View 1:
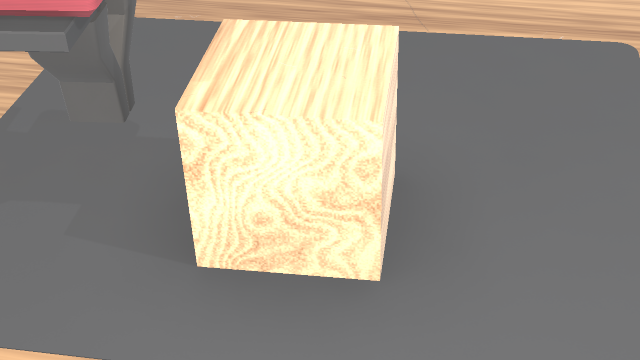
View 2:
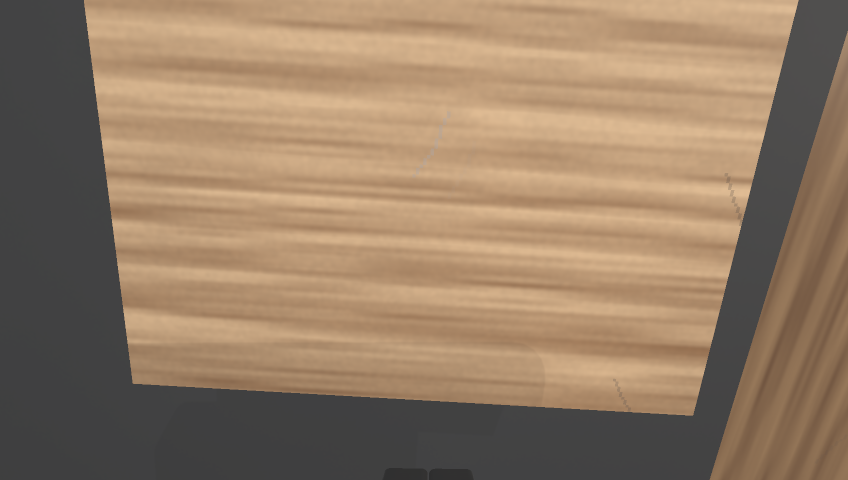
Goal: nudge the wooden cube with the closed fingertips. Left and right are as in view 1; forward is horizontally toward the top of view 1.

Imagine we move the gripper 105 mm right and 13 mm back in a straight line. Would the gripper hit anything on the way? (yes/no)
yes
